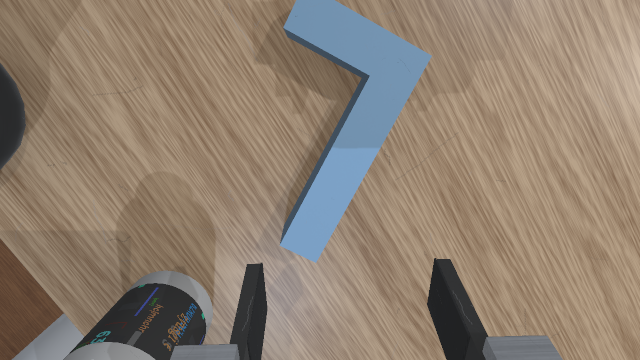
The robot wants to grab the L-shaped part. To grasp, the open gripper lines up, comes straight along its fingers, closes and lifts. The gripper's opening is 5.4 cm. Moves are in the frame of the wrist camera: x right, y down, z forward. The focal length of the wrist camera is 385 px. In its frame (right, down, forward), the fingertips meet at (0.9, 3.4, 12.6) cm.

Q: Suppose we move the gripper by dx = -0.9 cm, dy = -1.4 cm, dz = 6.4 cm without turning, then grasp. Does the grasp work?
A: Yes

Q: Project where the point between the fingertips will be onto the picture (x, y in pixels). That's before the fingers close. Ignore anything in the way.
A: (320, 220)

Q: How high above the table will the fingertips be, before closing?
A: 2.5 cm
